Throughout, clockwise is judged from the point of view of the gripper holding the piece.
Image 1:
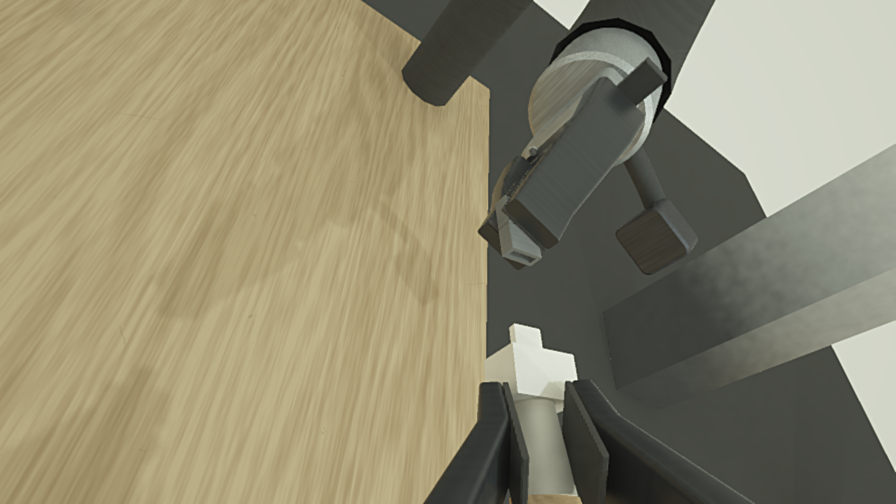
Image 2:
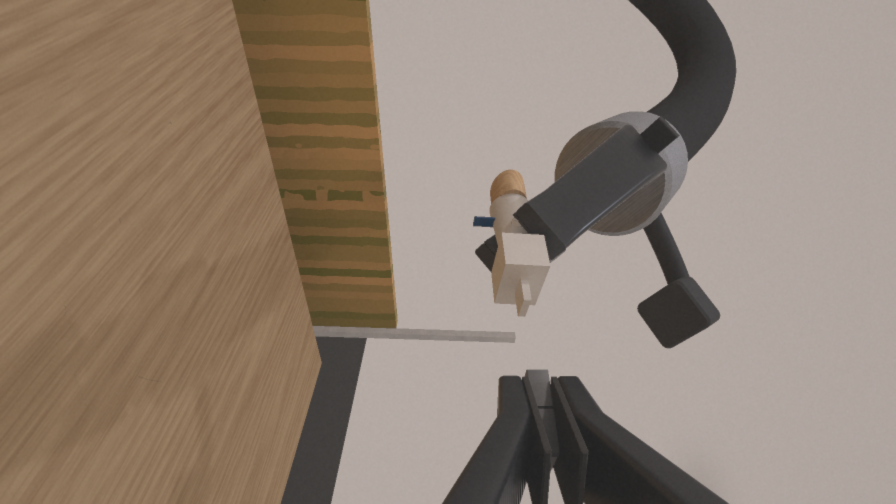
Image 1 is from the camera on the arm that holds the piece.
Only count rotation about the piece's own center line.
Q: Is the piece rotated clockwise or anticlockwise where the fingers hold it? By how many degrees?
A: 28° clockwise
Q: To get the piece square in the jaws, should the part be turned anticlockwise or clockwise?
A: anticlockwise
